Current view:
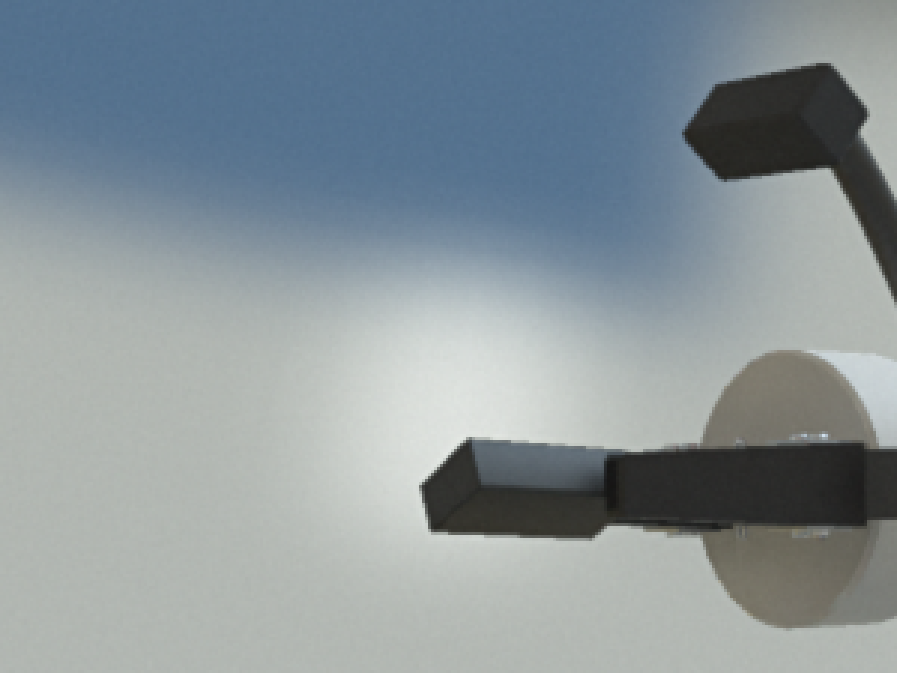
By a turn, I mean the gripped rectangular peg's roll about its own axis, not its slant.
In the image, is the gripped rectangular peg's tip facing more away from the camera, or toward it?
Toward
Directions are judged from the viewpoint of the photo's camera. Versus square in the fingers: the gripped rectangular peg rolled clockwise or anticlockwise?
Anticlockwise
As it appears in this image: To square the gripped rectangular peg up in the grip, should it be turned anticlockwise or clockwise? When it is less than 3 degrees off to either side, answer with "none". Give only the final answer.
Clockwise
